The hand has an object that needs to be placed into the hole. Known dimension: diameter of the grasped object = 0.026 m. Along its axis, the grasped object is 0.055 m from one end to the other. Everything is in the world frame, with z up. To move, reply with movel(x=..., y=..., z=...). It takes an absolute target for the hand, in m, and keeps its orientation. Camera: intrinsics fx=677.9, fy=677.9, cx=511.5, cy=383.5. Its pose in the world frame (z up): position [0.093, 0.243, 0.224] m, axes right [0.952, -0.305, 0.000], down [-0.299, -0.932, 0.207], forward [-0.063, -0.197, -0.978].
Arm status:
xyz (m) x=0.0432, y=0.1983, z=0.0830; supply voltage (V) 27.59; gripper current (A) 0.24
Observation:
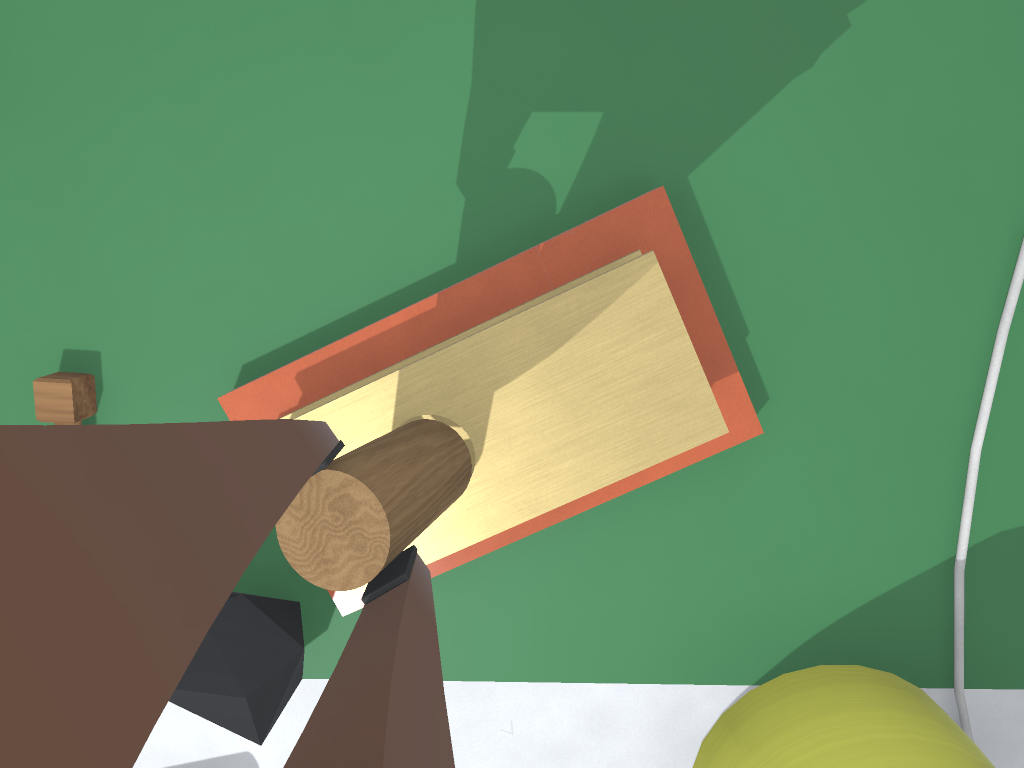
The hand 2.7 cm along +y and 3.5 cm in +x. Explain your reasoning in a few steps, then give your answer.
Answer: Now at x=0.0432, y=0.1983, z=0.0830
Move by x=0.0350, y=0.0270, z=0.0000
x: 0.0432 + 0.0350 = 0.0782
y: 0.1983 + 0.0270 = 0.2253
z: 0.0830 + 0.0000 = 0.0830
Answer: movel(x=0.0782, y=0.2253, z=0.0830)

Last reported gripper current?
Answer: 0.24 A

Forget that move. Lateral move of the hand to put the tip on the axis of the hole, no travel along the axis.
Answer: movel(x=0.0432, y=0.1983, z=0.0830)
